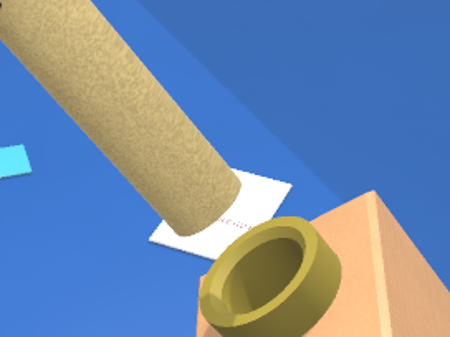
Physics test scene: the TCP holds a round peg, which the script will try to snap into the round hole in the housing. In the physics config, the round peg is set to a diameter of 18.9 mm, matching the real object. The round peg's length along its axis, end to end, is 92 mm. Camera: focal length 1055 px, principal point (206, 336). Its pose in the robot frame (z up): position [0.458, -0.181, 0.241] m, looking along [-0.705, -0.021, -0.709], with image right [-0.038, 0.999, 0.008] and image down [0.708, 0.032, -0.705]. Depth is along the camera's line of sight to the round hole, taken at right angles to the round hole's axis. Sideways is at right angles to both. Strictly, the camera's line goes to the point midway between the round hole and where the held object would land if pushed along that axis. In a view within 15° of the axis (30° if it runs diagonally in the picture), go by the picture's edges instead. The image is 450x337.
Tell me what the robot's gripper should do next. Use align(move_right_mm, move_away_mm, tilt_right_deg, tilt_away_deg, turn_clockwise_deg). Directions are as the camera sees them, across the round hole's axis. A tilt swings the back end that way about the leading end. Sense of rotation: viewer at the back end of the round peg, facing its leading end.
align(-1.3, -1.8, 0, -6, 0)
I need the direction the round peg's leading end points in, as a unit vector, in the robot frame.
[0.10, 0.62, -0.78]
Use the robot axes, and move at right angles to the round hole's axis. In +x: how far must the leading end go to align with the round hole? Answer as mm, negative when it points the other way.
2
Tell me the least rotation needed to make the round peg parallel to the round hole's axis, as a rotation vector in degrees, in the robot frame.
[-3, 5, 4]
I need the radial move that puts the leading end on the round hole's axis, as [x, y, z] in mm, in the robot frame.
[2.1, -0.3, -0.2]
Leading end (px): (207, 206)
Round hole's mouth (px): (256, 270)
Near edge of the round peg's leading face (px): (218, 218)
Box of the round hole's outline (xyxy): [216, 232, 298, 308]
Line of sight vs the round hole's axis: 57°
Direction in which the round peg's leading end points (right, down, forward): [0.61, 0.64, 0.47]
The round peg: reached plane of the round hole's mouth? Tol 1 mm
No
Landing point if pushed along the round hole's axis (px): (257, 263)
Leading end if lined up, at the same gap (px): (206, 213)
